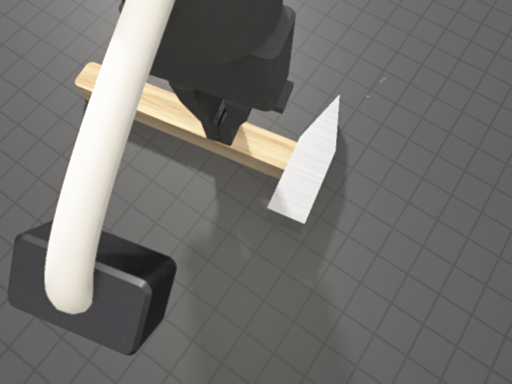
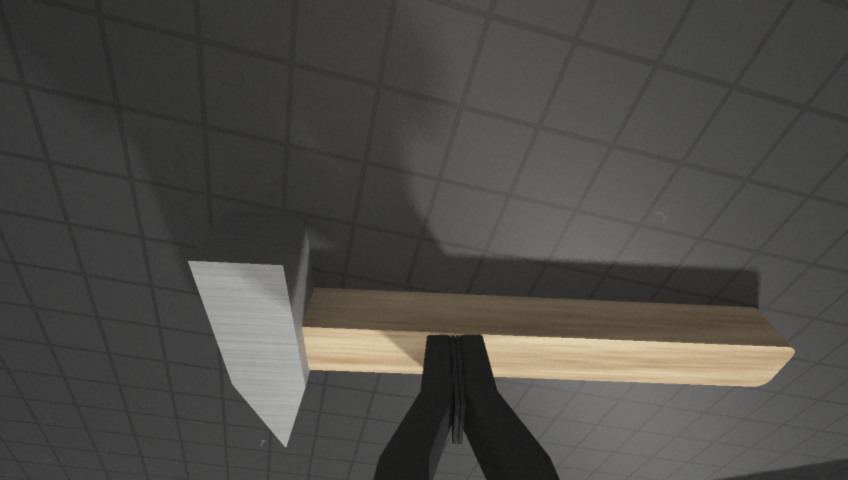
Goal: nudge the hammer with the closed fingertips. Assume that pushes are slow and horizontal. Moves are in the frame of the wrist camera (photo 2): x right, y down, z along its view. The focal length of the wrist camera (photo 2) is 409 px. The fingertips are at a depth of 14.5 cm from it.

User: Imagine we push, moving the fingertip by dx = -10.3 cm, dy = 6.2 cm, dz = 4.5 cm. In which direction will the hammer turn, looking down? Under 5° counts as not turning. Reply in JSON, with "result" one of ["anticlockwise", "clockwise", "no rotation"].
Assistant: {"result": "clockwise"}
